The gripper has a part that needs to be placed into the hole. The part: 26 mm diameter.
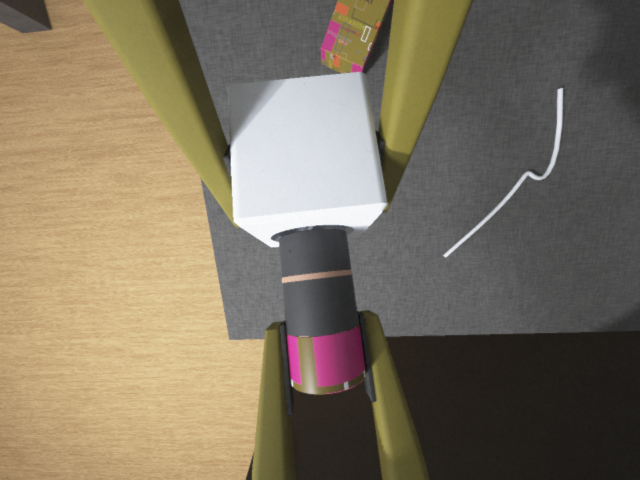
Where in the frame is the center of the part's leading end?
(312, 236)
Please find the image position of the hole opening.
(312, 235)
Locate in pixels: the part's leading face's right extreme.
(346, 232)
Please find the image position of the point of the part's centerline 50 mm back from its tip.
(328, 376)
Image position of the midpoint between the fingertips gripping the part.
(321, 317)
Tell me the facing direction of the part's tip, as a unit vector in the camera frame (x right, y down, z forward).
[-0.12, -0.98, 0.17]
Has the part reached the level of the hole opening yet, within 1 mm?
yes
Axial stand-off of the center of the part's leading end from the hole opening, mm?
0 mm
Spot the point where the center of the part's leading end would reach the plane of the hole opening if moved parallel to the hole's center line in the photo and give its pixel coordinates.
(312, 235)
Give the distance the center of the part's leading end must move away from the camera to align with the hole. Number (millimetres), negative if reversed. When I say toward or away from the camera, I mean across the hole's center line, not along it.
-1
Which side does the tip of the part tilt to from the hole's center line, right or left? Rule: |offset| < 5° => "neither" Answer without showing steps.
neither
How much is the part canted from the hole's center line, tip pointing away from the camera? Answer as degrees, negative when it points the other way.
0.0
